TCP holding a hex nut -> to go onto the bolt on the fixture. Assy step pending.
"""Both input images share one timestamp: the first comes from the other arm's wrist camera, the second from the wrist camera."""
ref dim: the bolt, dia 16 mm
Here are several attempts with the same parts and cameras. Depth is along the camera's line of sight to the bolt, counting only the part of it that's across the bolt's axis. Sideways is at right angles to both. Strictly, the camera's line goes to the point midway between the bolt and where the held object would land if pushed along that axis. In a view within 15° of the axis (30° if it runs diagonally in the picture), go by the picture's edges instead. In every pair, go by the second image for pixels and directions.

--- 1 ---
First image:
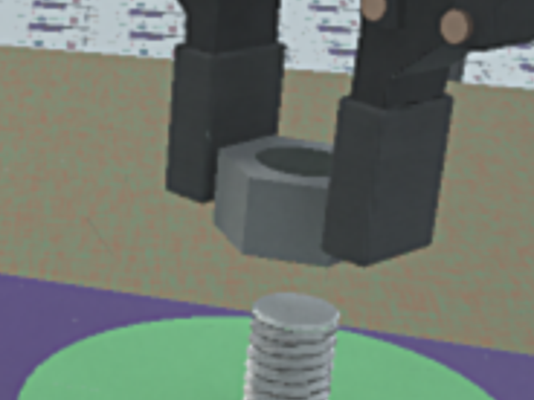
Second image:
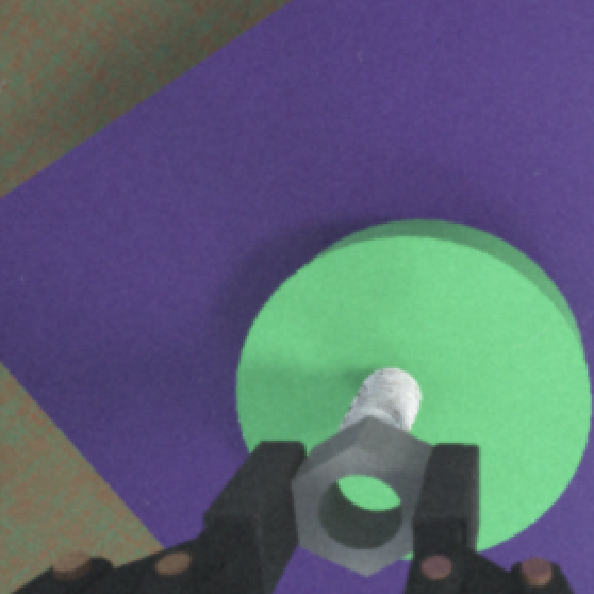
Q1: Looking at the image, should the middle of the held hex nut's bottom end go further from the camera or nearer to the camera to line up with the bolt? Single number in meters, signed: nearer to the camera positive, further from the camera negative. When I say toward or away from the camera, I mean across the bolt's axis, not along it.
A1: 0.0007
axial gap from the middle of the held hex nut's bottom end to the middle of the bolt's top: 0.0116 m

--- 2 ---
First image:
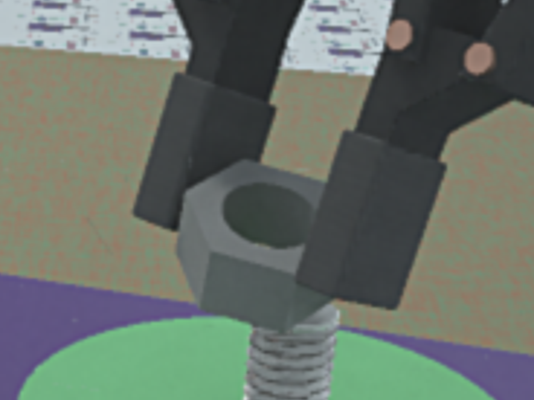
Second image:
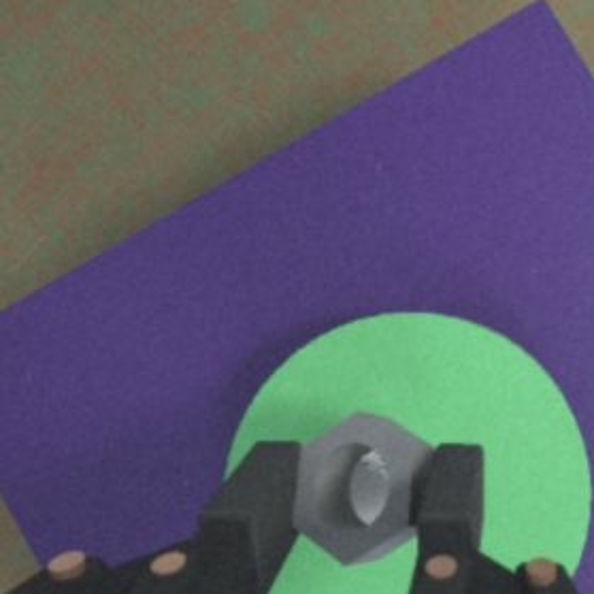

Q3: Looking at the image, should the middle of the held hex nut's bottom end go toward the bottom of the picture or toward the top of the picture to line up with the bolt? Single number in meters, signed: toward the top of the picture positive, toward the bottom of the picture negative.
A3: -0.0044
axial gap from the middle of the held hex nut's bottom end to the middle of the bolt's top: 0.0053 m

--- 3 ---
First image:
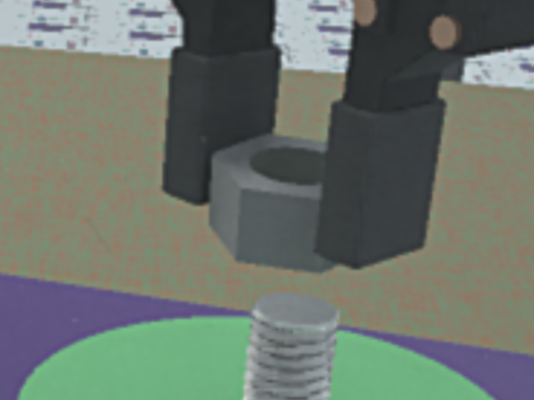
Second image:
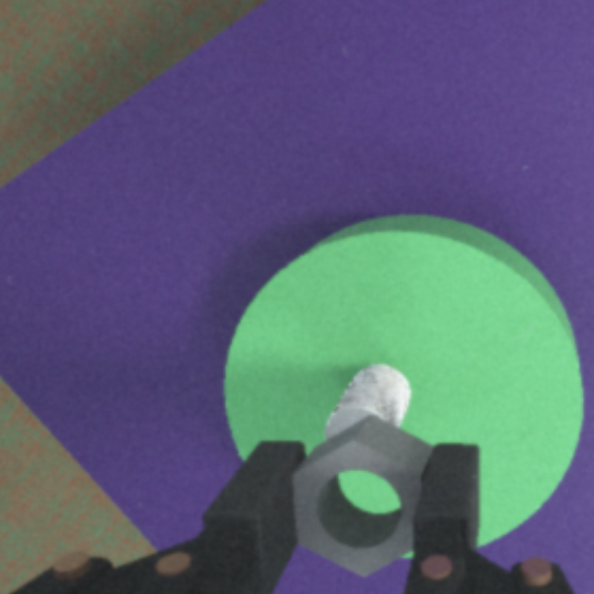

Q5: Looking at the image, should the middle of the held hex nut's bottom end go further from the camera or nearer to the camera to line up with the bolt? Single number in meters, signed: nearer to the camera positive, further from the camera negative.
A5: 0.0011
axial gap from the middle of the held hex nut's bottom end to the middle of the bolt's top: 0.0102 m

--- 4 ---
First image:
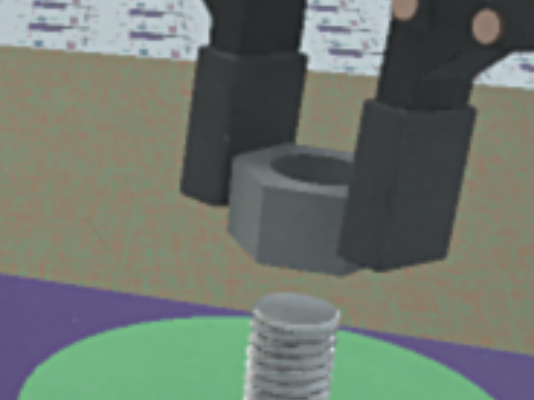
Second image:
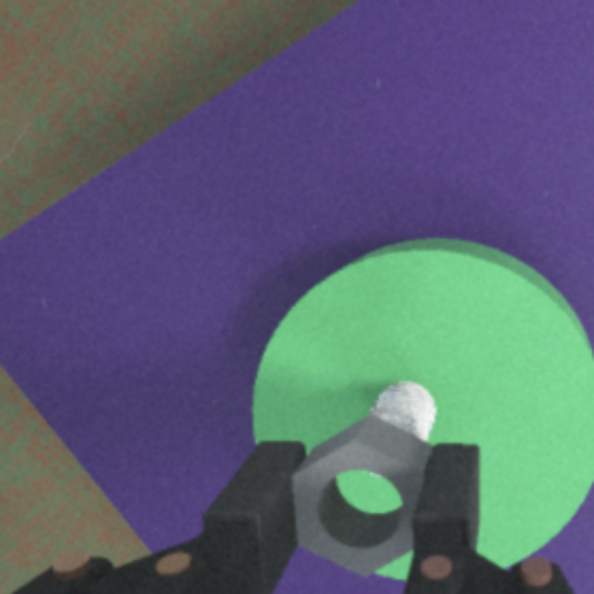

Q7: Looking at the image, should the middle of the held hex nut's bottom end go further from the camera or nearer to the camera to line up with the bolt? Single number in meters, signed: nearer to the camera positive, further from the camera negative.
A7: 0.0016
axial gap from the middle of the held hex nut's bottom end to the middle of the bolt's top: 0.0114 m

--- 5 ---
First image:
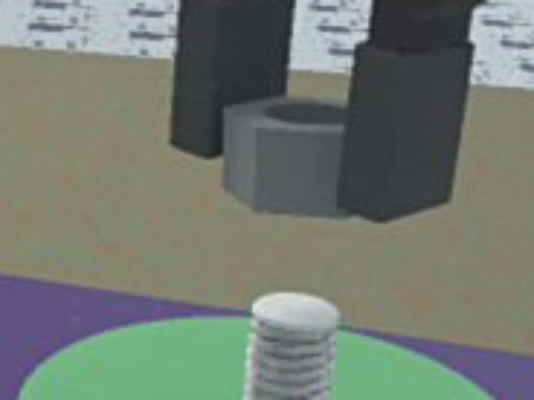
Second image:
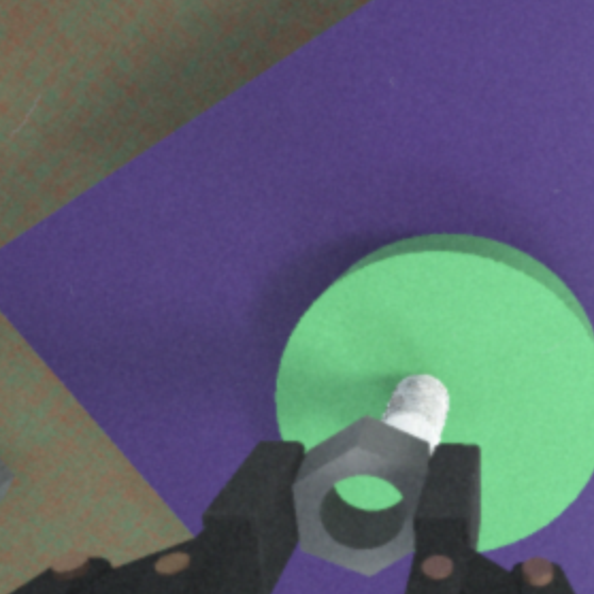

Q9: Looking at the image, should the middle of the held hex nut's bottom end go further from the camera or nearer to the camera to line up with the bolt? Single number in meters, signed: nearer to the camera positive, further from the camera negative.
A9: -0.0024
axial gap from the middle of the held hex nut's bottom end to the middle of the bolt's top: 0.0221 m
